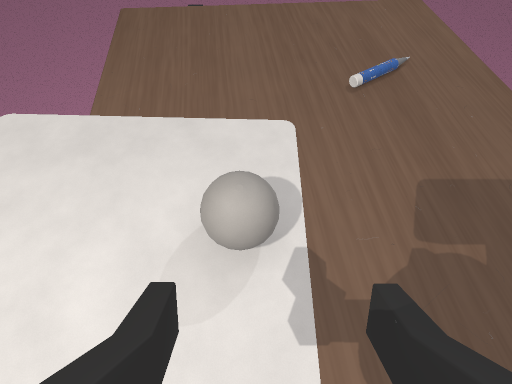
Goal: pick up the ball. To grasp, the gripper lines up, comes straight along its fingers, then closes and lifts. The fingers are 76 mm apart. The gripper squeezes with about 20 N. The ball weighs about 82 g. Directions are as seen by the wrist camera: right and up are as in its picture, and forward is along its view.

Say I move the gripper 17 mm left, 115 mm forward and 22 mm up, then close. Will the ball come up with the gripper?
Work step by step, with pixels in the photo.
Open fingertips: [196, 221] and [291, 222]
Their height above the table: 31 mm
Way in: clear.
The fingers overlap it by 25 mm from their tips.
Width at the pads: 61 mm
Once gripped, the pads press on it about 15° from head-on.
Weight: about 82 g
Center of mass: [240, 210]
The pads can hold that.
Answer: Yes.

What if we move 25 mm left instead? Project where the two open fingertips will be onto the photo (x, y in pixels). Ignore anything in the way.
[112, 308] and [305, 309]
